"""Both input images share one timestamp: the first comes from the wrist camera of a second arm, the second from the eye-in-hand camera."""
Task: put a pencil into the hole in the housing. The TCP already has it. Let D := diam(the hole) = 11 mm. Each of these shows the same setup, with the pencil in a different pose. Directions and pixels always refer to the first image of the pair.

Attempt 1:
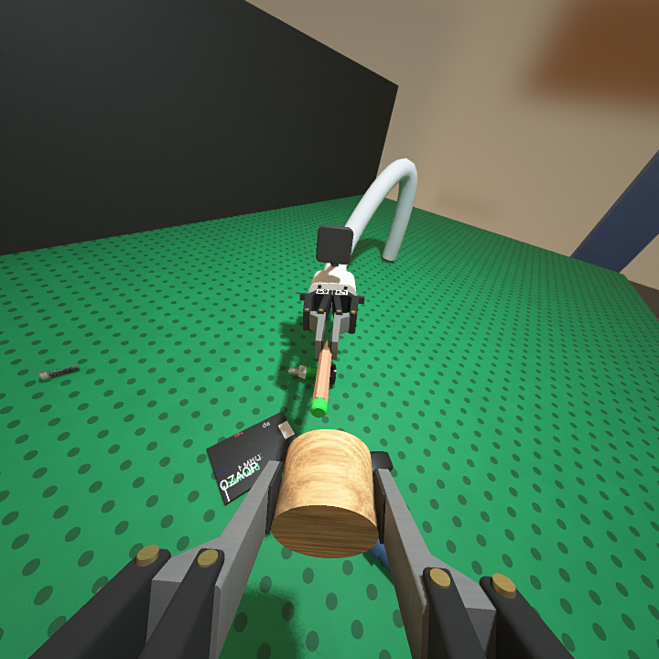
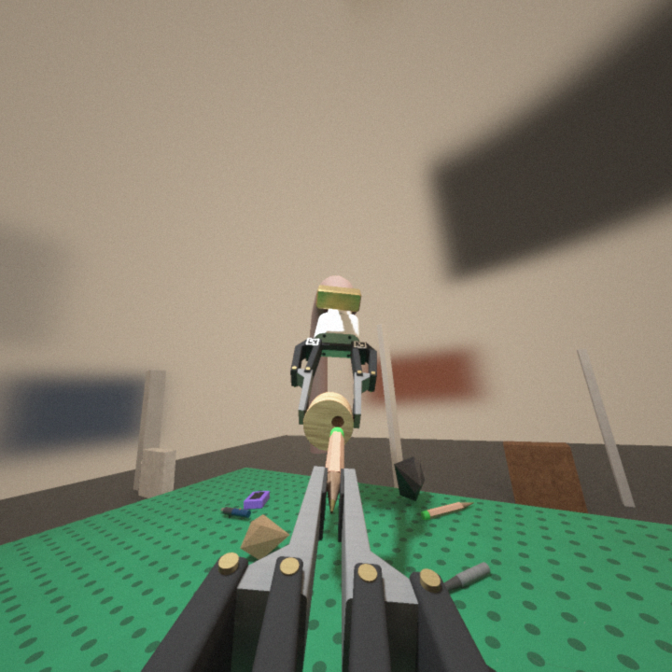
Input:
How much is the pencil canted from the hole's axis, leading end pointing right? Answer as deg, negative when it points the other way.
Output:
-0.2
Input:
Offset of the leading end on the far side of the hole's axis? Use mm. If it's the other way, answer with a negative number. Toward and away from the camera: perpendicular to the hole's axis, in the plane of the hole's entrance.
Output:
0.2
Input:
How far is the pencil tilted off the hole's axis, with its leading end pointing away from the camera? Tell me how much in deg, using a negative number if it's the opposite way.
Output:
0.0
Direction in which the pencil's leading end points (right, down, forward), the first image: [-0.06, 0.47, -0.88]

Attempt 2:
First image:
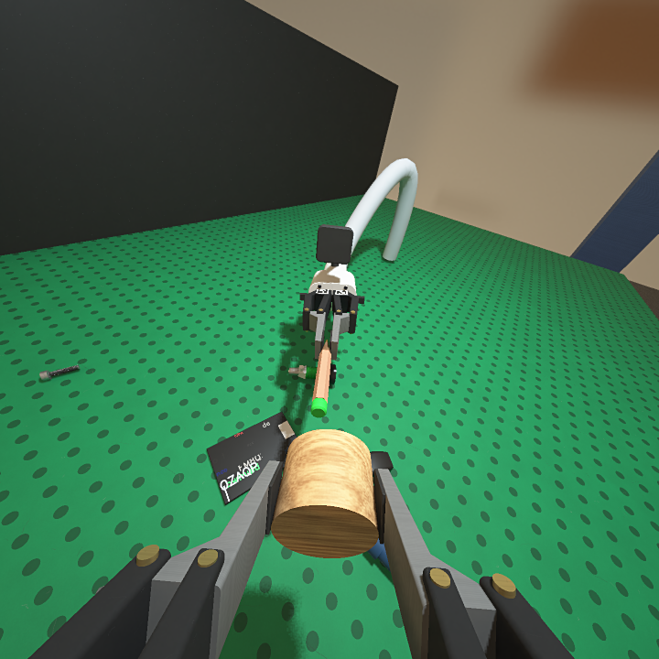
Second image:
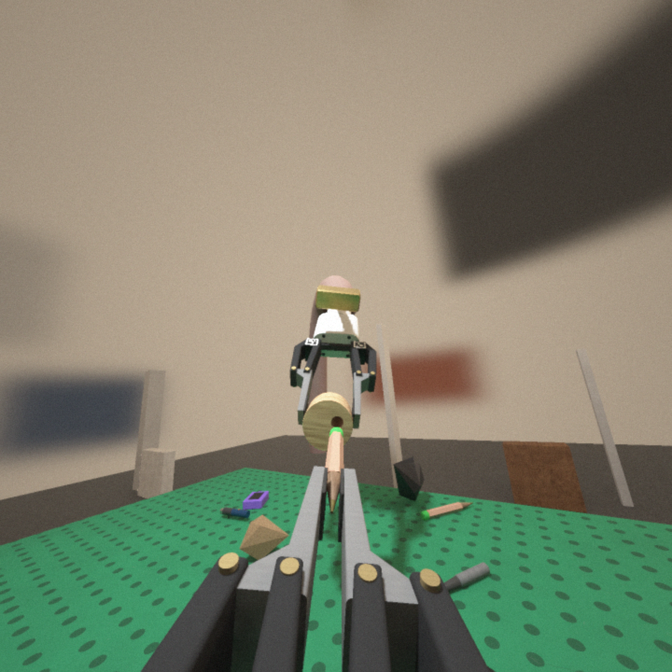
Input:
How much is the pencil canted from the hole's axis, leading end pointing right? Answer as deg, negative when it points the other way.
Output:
0.0
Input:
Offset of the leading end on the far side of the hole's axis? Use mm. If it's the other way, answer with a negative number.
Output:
0.0
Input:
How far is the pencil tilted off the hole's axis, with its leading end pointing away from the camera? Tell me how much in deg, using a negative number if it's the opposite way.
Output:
0.0
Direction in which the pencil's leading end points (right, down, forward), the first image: [-0.05, 0.47, -0.88]

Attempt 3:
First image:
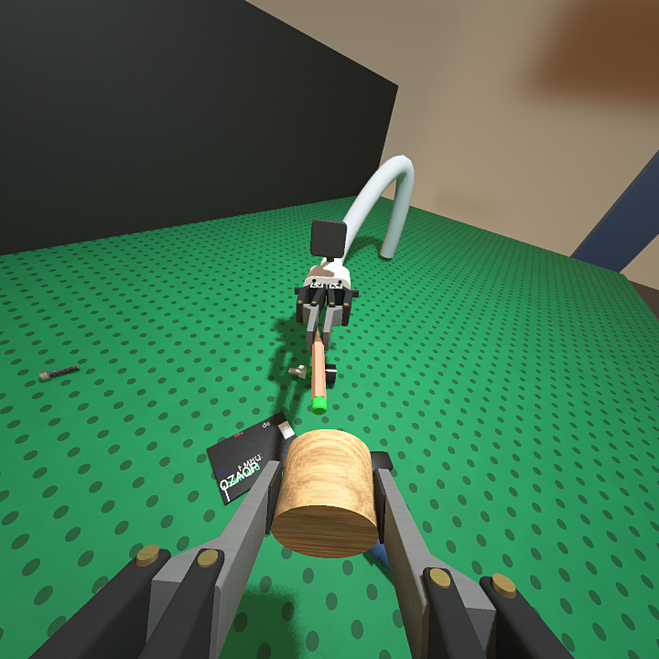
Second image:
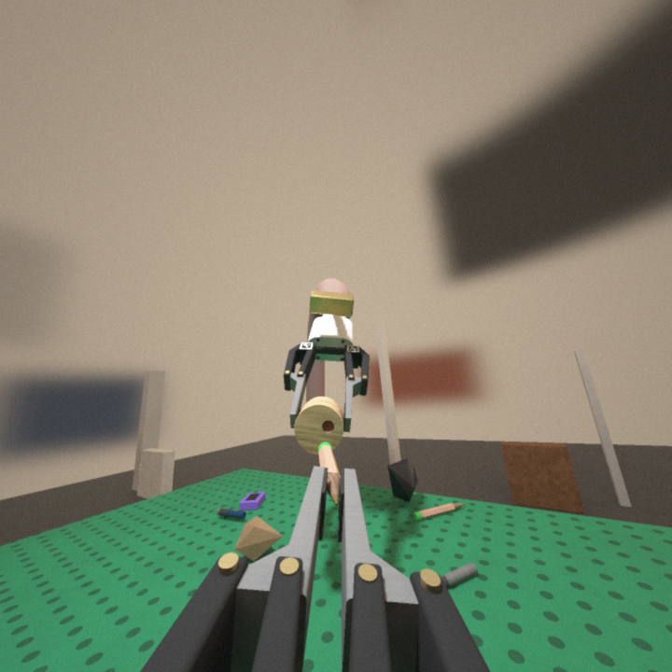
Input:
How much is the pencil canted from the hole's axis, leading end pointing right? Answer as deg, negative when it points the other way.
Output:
6.9
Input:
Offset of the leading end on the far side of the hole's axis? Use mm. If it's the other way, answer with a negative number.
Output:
5.9
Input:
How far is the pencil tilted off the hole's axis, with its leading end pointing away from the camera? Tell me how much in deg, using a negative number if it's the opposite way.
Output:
9.0
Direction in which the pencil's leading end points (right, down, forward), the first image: [0.05, 0.61, -0.79]
